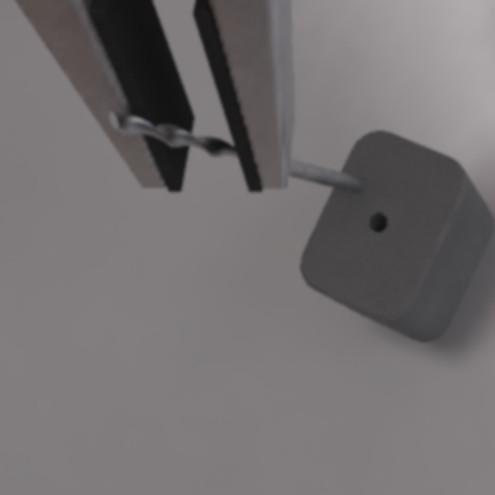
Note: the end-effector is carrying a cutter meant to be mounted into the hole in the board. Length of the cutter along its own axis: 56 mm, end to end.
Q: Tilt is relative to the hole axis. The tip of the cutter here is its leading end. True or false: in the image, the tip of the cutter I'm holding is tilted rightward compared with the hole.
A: True
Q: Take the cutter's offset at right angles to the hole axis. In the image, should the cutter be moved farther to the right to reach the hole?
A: Yes
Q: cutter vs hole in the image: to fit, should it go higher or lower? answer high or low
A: low
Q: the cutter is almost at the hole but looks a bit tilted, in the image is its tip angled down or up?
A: its tip is angled up.
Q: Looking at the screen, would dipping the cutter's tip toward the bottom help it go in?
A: Yes
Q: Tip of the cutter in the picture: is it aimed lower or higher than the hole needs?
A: higher
